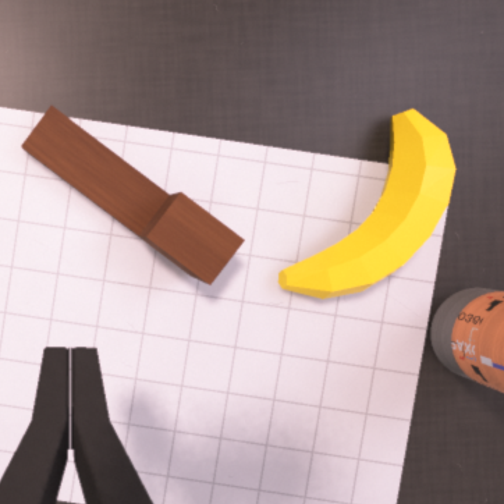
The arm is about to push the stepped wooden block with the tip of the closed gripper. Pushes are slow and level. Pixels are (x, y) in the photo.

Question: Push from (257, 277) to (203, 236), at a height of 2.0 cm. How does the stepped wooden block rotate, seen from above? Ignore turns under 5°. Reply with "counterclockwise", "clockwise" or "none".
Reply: none
